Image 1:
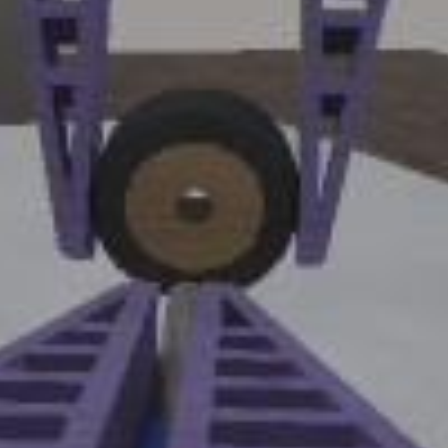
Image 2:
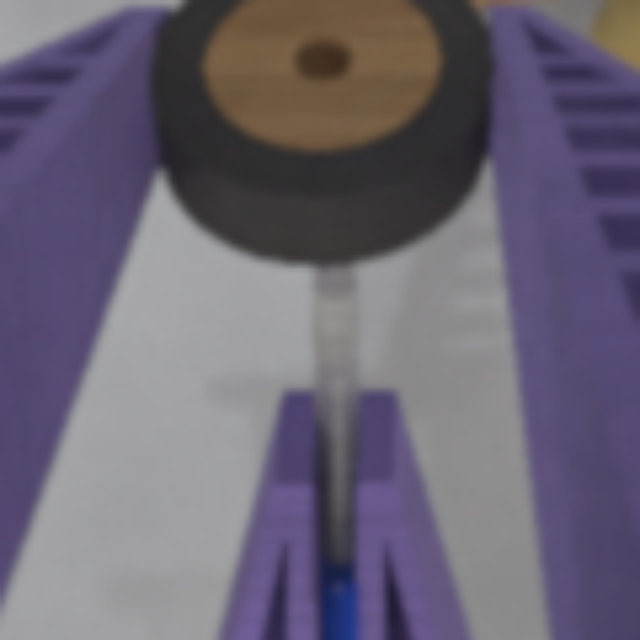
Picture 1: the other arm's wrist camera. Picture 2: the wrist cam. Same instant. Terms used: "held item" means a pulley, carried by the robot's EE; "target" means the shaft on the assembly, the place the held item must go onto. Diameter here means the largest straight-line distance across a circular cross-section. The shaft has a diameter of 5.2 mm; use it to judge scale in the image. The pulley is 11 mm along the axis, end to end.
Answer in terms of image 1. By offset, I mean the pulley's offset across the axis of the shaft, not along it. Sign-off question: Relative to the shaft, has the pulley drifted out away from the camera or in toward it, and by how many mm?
In toward the camera, 4.8 mm
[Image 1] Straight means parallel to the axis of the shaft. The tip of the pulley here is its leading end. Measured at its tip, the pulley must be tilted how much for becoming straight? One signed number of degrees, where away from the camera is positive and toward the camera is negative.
-5°
